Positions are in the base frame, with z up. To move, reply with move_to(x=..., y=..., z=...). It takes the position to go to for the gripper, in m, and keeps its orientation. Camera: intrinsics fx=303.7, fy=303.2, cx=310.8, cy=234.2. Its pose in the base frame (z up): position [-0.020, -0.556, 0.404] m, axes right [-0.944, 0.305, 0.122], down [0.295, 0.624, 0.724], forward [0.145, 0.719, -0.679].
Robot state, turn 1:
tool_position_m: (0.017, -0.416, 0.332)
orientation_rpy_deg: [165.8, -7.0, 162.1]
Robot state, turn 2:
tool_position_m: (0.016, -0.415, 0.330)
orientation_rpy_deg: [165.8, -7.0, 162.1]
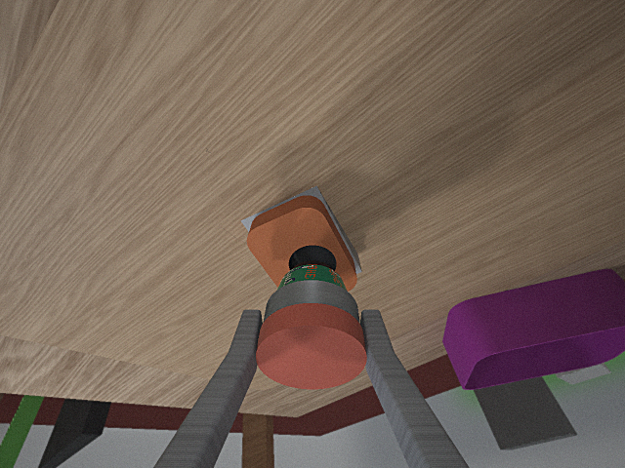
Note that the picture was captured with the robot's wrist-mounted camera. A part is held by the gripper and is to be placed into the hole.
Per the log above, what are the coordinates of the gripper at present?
(0.016, -0.415, 0.330)
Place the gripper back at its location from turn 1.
move_to(x=0.017, y=-0.416, z=0.332)
